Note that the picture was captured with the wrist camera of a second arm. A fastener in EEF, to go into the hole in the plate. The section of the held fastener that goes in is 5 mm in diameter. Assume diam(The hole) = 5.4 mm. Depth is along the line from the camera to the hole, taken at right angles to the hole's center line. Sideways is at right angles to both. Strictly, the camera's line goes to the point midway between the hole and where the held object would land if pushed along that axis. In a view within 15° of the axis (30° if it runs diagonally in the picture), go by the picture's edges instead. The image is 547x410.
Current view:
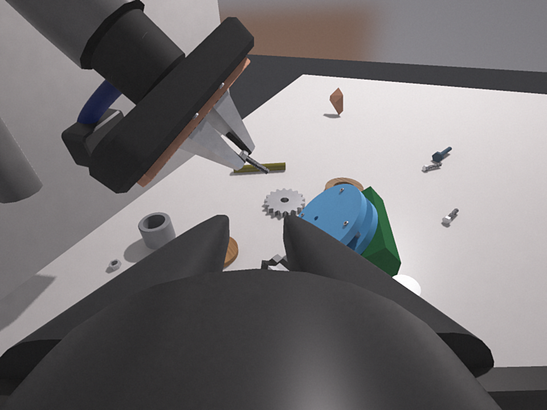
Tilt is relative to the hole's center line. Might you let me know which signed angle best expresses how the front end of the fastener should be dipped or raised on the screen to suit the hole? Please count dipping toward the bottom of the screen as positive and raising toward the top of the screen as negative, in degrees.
+9°
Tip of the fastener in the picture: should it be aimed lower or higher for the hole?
lower
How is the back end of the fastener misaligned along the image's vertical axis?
Tilted down
